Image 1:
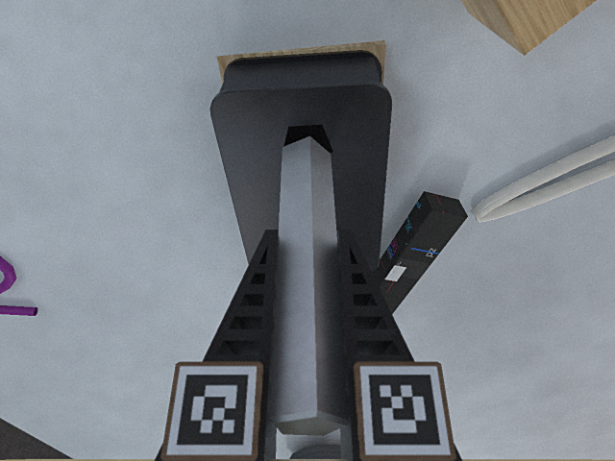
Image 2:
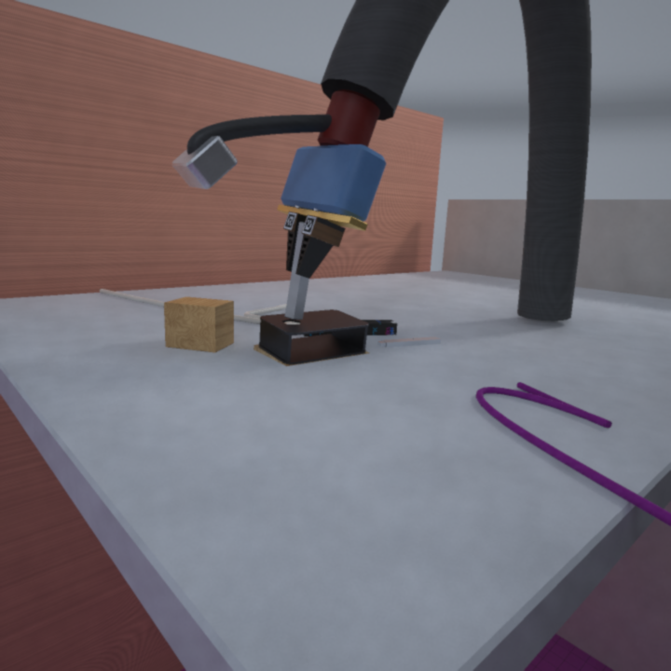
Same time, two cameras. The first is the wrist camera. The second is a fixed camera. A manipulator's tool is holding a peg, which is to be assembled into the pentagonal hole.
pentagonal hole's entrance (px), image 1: (306, 145)
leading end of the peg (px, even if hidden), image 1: (305, 155)
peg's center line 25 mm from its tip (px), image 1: (305, 207)
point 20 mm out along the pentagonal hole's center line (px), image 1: (306, 179)
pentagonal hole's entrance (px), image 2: (291, 322)
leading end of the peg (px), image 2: (293, 317)
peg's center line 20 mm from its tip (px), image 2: (296, 296)
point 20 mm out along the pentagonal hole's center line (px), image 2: (293, 300)
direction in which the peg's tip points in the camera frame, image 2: [-0.17, 0.96, 0.21]
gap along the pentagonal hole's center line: 4 mm
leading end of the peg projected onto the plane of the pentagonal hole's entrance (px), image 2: (293, 322)
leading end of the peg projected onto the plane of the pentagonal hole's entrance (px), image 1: (305, 149)
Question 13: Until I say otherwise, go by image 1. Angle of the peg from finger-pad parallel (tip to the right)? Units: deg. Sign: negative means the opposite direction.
-1
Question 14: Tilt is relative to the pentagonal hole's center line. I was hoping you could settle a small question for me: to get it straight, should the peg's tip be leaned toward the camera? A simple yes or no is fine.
No
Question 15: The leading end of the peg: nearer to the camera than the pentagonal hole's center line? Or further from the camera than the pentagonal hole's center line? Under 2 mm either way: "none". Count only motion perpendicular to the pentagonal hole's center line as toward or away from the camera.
none
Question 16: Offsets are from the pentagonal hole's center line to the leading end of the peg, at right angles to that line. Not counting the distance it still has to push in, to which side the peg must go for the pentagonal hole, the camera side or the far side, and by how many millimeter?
To the camera side, 1 mm.
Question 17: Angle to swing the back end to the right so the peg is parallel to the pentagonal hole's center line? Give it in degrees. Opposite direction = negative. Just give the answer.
-1
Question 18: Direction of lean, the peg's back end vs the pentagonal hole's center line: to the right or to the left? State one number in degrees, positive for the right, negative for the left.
1
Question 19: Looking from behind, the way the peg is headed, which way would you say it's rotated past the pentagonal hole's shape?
Counterclockwise.
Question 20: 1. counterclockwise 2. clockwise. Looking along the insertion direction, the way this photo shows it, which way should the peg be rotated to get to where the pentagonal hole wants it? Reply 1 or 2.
2
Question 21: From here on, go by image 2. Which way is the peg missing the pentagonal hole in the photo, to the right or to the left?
It's missing it to the right.
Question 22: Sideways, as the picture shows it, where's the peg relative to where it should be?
Too far right
